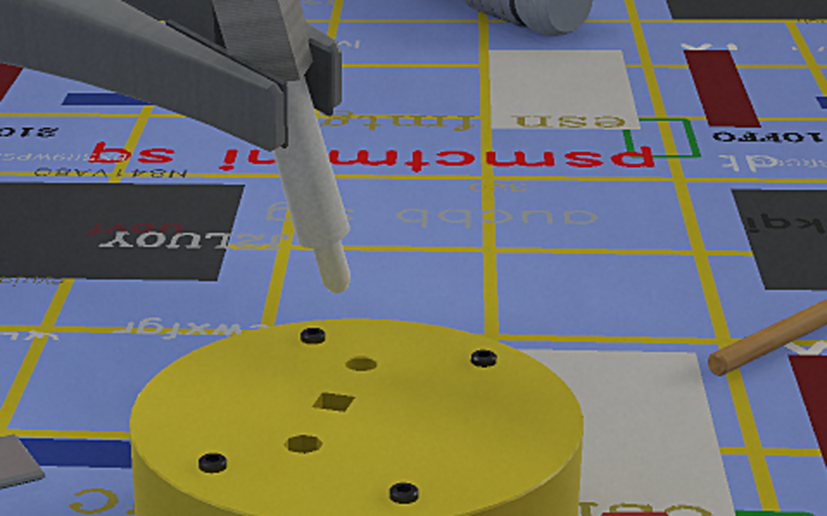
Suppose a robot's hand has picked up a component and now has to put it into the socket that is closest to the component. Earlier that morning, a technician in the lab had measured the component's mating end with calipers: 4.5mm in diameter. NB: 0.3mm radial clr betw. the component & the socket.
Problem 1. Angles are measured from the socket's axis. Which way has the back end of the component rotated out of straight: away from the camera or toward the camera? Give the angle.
Toward the camera, 7°
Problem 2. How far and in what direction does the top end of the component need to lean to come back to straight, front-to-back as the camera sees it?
7° away from the camera
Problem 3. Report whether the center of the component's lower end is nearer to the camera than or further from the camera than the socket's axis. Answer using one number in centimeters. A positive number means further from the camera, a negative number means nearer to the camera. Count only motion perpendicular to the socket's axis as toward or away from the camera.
-0.4
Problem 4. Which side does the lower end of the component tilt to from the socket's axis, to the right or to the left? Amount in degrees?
14° right
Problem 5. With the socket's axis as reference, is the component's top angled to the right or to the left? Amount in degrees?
14° left
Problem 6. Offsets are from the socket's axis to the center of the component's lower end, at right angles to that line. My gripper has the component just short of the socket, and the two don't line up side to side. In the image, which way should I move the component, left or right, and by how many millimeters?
Right, 4 mm
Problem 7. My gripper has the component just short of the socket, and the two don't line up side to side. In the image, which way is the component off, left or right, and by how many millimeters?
Left, 4 mm
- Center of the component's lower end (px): [339, 288]
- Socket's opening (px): [361, 363]
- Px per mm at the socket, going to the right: 6.2
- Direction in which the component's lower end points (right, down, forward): [0.27, 0.80, 0.53]
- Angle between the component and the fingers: 71°
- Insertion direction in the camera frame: [0.03, 0.89, 0.46]
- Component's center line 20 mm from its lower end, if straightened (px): [338, 167]
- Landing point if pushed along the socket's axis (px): [339, 372]
